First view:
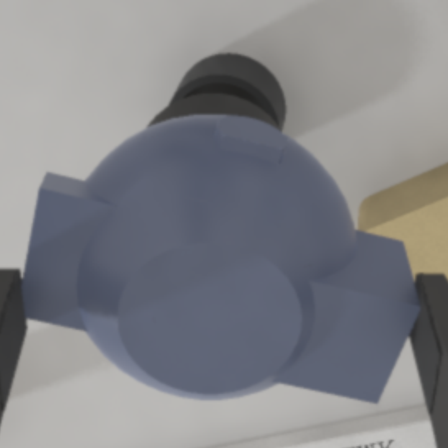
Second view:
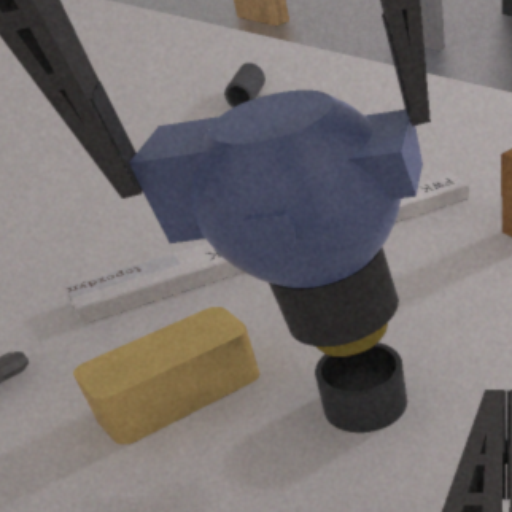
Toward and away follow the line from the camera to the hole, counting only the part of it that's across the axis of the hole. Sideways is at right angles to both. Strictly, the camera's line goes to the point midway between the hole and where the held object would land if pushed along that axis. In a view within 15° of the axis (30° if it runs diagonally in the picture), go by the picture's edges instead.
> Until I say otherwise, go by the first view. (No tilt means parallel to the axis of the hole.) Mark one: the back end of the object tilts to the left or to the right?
right

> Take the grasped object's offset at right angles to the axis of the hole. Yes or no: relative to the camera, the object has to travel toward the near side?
No

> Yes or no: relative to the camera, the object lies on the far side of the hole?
No
